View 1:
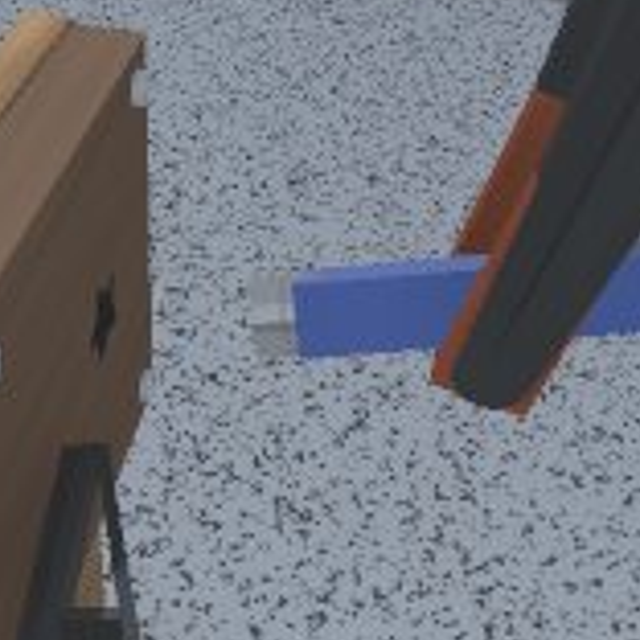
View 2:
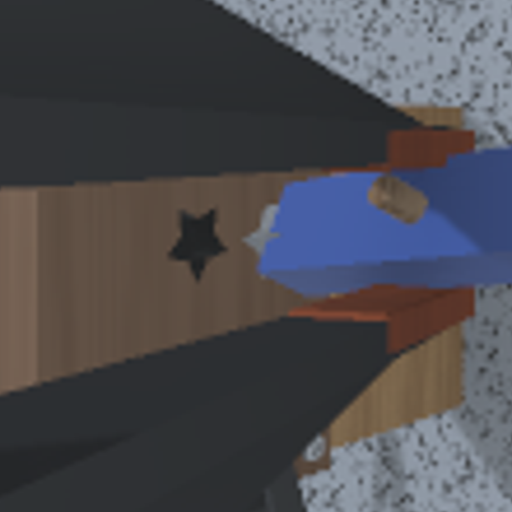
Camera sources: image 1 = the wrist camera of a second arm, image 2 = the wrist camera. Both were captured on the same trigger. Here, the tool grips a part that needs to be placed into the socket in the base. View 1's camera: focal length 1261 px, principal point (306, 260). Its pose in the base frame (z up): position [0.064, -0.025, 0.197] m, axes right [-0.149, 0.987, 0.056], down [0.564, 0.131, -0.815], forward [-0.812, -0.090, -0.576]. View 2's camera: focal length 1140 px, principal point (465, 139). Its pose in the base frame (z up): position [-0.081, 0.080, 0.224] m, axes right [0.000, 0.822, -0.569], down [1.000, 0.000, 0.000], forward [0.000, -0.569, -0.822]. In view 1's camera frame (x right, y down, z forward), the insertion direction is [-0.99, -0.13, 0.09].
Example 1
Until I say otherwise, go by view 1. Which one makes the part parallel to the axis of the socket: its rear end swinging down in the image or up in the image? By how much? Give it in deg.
12.5° down
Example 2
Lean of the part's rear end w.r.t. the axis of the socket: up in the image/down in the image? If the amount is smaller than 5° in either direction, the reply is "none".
up
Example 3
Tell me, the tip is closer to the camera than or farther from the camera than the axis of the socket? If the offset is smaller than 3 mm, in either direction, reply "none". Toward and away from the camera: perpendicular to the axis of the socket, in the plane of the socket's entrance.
none
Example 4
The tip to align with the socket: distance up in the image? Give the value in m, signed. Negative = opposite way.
-0.003
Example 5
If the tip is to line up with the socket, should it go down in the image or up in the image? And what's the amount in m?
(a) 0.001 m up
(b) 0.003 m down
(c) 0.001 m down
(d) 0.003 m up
b
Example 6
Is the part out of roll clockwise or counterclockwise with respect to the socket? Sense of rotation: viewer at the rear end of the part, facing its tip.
clockwise
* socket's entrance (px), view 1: (104, 318)
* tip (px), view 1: (253, 316)
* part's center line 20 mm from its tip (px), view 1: (405, 304)
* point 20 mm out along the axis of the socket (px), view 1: (251, 339)
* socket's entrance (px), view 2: (197, 241)
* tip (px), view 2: (272, 242)
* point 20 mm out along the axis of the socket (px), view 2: (285, 248)
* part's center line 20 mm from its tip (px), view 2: (354, 233)
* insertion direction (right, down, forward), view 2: [-0.82, 0.00, 0.57]
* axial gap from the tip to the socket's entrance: 0.020 m
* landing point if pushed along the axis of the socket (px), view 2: (184, 236)
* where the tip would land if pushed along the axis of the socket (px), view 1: (105, 296)
